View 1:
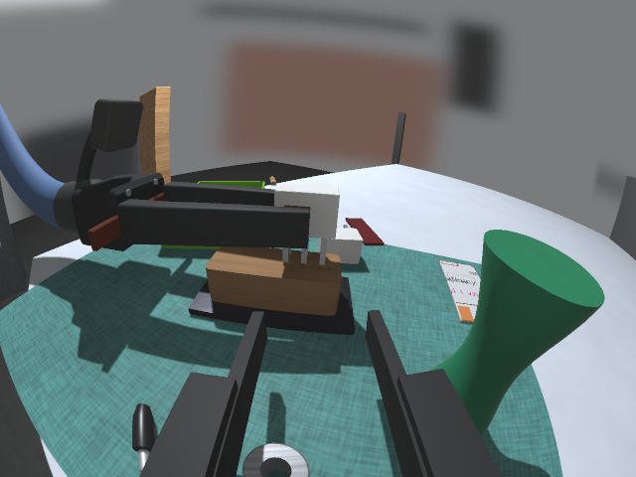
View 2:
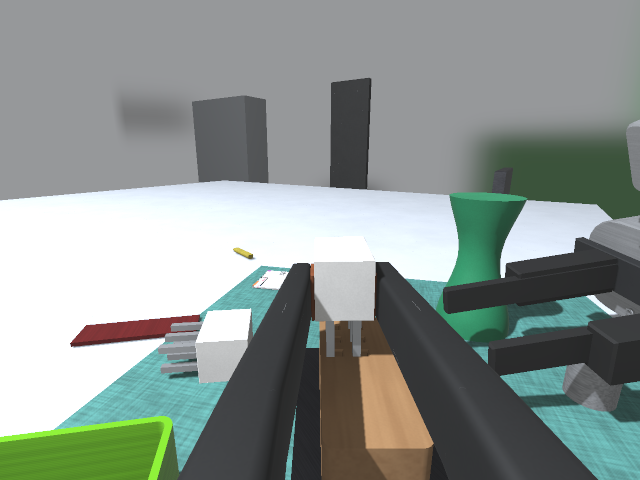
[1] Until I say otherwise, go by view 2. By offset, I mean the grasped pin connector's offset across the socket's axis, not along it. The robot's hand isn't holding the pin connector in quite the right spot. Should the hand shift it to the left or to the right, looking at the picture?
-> It should shift it to the right.
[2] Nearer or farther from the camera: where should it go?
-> farther
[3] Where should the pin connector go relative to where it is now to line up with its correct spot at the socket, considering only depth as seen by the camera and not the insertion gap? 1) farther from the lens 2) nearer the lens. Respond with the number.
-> 1
